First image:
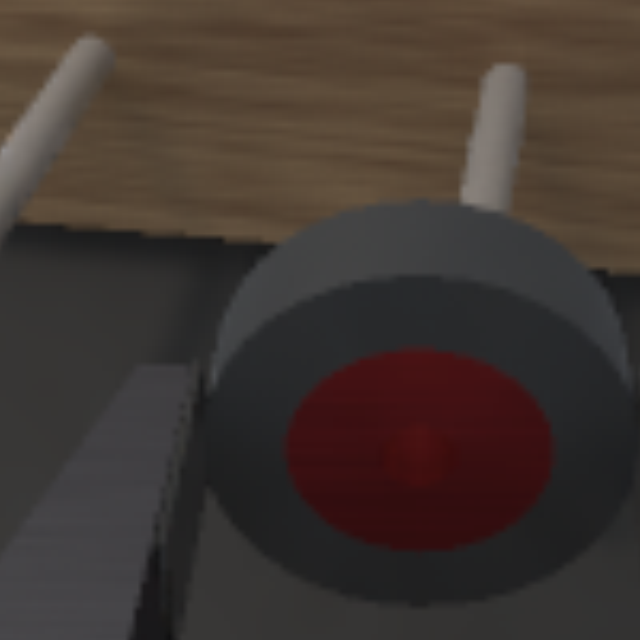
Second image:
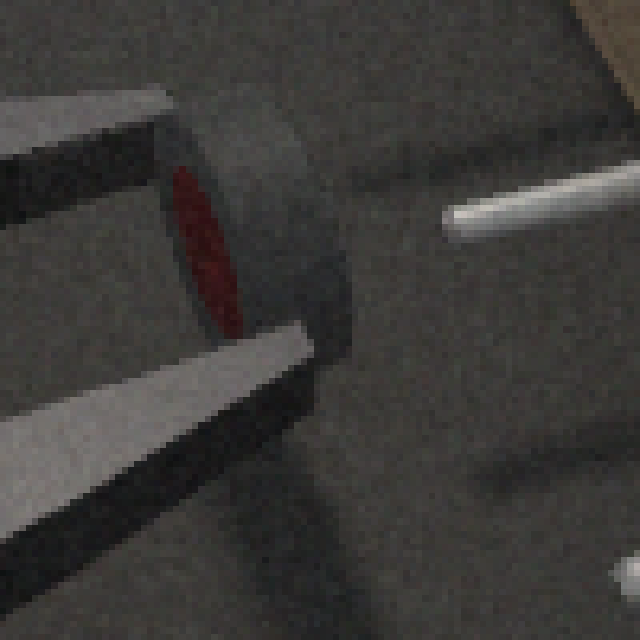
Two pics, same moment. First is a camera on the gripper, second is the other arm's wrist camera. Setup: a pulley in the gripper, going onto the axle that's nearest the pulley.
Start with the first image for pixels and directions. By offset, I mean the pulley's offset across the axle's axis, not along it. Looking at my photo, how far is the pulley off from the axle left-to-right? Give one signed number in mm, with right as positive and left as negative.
-3.4 mm
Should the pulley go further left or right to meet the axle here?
right
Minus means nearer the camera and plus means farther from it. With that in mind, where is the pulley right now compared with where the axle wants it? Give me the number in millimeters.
-5.9 mm
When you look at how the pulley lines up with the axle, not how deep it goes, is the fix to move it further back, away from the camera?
Yes
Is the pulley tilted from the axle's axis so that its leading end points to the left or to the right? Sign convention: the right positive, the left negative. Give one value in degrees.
-7
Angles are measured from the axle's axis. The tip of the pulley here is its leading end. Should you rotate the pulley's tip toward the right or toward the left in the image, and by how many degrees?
Toward the right, 7°
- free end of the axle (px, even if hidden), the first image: x=467, y=299
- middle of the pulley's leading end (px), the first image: x=420, y=370
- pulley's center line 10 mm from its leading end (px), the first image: x=419, y=435
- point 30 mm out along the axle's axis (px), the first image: x=435, y=475
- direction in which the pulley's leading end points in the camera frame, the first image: [0.03, -0.62, 0.78]
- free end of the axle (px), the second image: x=442, y=232
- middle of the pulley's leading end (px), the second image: x=293, y=224
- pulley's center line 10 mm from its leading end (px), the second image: x=227, y=246
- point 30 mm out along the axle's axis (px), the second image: x=242, y=281
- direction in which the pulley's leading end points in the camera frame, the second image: [0.90, -0.28, 0.35]
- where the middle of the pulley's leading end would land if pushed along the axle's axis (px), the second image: x=438, y=189
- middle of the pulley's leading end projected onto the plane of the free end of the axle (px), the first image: x=445, y=251
